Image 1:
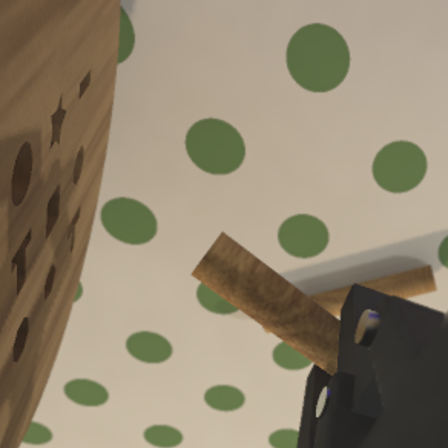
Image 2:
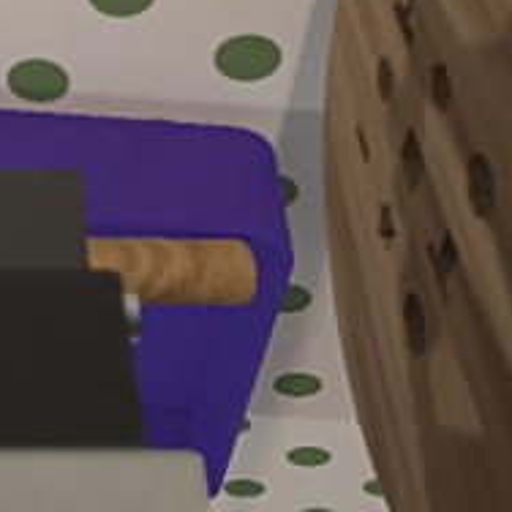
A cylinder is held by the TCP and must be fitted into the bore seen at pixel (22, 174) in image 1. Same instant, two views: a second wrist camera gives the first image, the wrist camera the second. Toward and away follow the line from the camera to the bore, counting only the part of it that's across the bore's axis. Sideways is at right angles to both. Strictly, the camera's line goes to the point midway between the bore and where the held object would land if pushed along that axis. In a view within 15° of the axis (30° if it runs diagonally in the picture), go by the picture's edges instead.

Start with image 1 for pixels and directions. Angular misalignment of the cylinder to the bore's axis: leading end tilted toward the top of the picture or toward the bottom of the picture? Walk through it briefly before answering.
Leading end at (206, 252)
20 mm back along its center line: (302, 323)
If it were straight, that would be at (320, 285)
The difference has a component of 41.5 px toward the bottom of the picture
At about 5.65 px/mm, that's 41.5 / 5.65 = 7.3 mm
Its back end leans asin(7.3 / 20) = 21° that way, so its leading end points toward the top of the picture
=> up
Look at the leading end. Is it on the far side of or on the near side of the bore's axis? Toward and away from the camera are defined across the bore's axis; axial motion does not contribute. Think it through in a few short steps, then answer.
Image 1: leading end at (206, 252), bore at (22, 174)
Image 2: leading end at (239, 271), bore at (414, 324)
Let g be the gap along the axis, d the offset away from image 1's camera, and s the offset downward in image 1
s ≈ 3.6 mm
In image 1 it looks 27.3 mm out along the axis: 0.97 g + 0.24 d = 27.3
In image 2 it looks -5.2 mm across the axis (down is positive): -1.0 d + 0.07 s = -5.2
Solving: g = 26.8 mm, d = 5.5 mm
=> far side
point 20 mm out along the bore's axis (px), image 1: (168, 217)
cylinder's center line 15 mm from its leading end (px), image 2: (151, 271)
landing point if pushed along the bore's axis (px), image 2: (420, 286)
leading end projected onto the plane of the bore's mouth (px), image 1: (27, 202)
